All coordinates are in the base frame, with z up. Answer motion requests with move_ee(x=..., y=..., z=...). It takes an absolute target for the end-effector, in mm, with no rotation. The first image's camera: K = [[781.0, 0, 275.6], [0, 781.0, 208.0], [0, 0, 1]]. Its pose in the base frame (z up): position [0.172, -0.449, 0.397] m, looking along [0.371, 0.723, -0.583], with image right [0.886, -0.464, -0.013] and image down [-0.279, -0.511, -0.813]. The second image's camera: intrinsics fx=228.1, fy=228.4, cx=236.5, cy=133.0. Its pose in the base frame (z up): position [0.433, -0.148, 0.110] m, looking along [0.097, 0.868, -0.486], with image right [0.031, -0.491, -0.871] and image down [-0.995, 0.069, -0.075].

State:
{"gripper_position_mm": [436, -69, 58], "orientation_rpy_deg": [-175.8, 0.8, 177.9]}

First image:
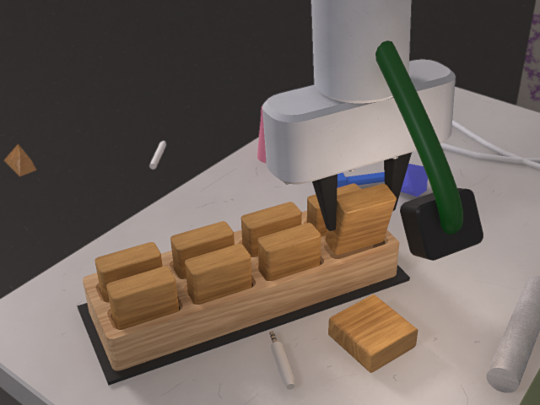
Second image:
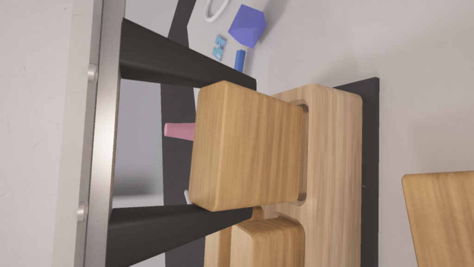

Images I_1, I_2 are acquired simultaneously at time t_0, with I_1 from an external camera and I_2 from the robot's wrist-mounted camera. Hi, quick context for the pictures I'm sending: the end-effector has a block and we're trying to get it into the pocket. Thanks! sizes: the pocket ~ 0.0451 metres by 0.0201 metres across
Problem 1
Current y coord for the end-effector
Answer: -69
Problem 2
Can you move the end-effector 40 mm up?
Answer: move_ee(x=436, y=-69, z=98)
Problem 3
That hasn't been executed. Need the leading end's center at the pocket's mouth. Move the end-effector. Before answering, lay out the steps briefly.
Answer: Now at [436, -69, 58]
Move by [1, 0, -3]
x: 436 + 1 = 437
y: -69 + 0 = -69
z: 58 - 3 = 55
=> move_ee(x=437, y=-69, z=55)
